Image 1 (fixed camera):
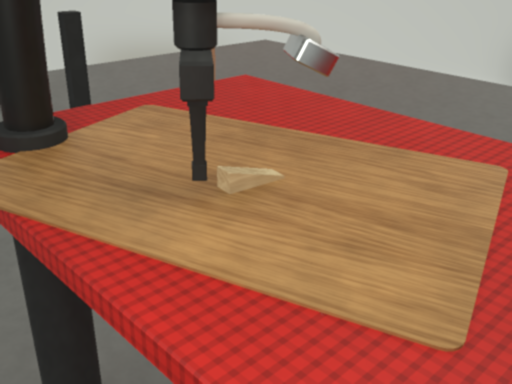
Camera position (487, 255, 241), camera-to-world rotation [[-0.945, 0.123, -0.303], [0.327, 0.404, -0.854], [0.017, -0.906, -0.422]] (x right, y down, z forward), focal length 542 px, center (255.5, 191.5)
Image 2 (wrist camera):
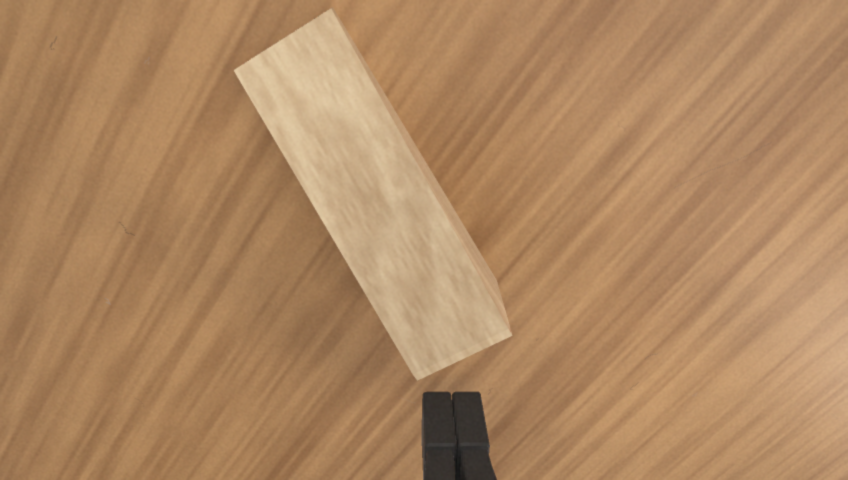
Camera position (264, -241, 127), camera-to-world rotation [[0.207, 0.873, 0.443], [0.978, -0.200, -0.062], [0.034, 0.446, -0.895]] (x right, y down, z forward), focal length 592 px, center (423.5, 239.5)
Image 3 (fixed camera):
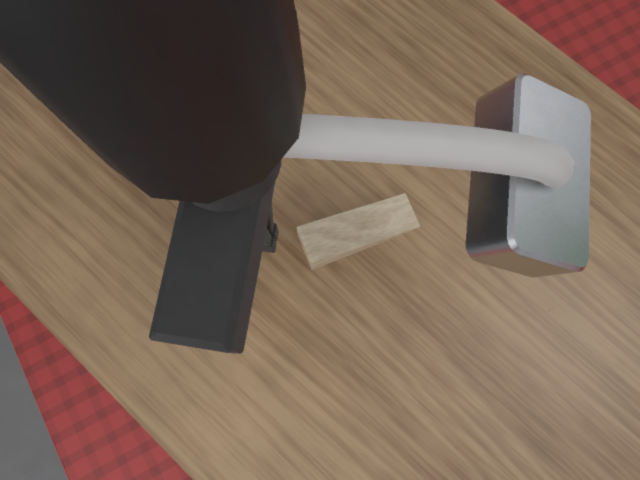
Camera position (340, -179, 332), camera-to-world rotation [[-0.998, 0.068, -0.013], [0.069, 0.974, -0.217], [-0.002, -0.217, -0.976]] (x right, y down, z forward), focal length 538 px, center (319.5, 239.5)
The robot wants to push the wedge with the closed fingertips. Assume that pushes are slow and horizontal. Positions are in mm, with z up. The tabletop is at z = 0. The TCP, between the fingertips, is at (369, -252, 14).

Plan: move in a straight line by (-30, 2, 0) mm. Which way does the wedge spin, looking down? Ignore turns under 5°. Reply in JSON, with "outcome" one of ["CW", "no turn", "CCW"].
{"outcome": "no turn"}
